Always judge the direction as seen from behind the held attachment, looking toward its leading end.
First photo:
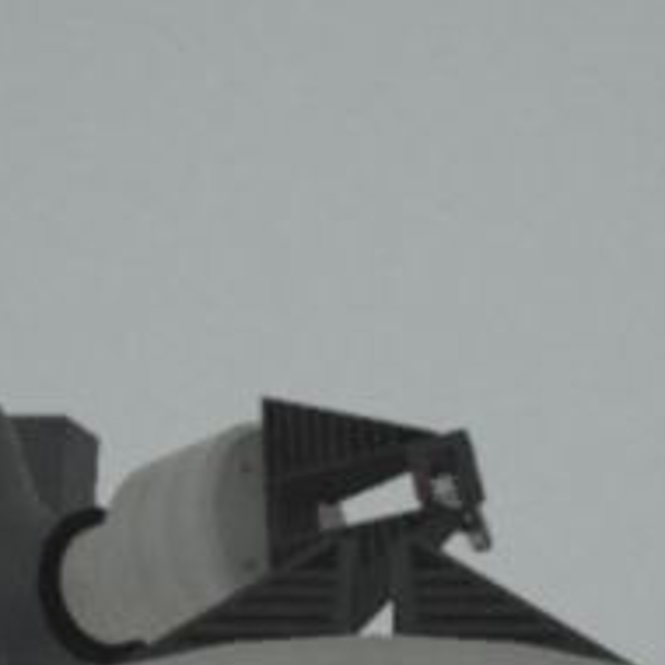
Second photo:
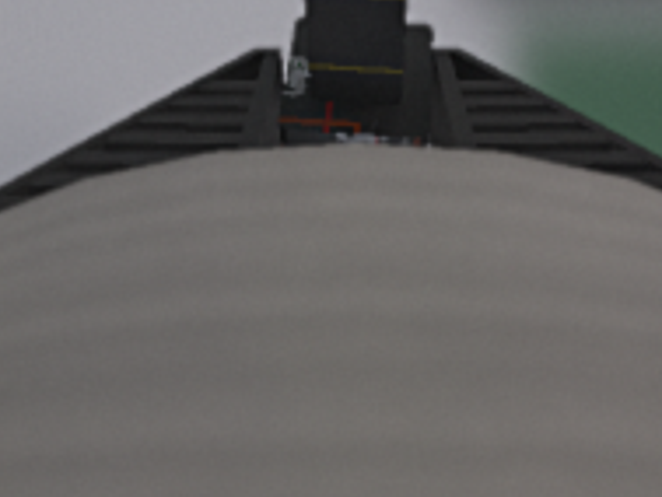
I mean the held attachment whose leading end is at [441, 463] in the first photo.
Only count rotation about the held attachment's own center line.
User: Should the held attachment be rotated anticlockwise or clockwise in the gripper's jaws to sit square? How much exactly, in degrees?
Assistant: Anticlockwise, 5°
